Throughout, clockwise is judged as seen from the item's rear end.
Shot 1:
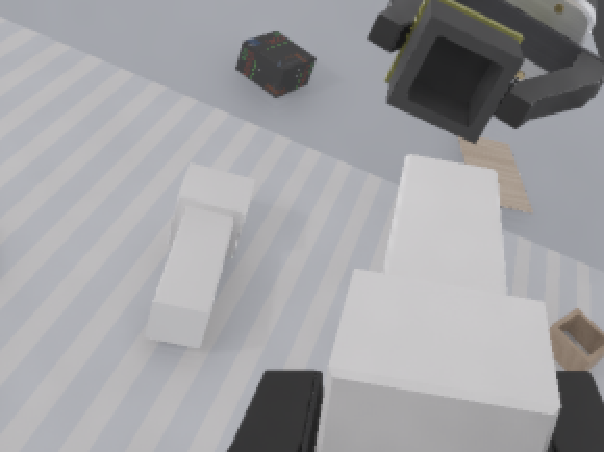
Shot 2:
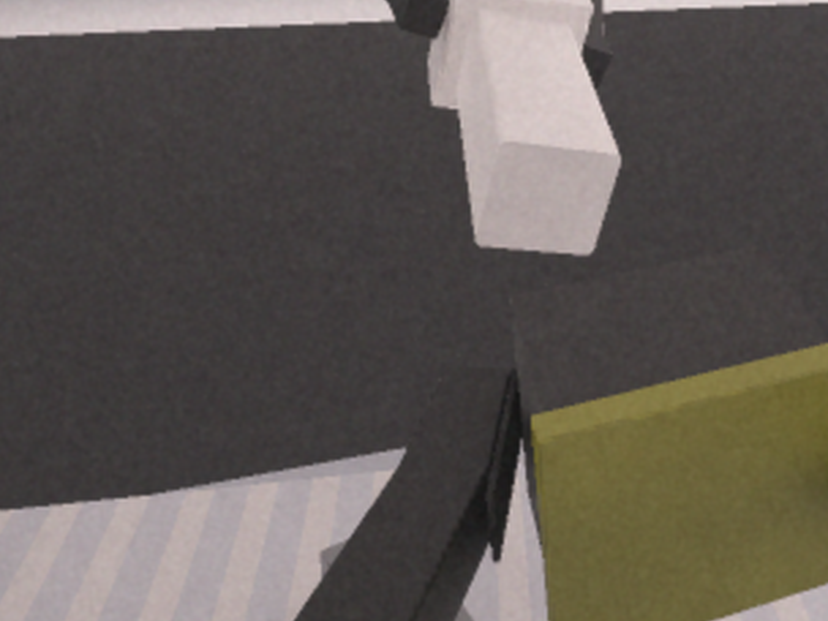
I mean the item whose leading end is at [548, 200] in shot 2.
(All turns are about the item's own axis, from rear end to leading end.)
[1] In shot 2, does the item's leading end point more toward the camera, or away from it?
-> Toward
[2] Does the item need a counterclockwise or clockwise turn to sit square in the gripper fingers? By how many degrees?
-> Counterclockwise, 10 degrees
